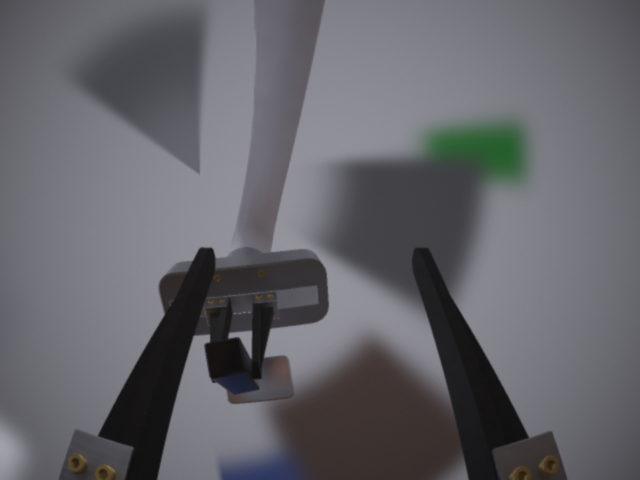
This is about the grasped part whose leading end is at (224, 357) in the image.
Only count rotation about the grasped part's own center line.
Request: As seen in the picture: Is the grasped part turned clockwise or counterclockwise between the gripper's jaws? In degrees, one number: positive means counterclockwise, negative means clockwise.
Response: 6
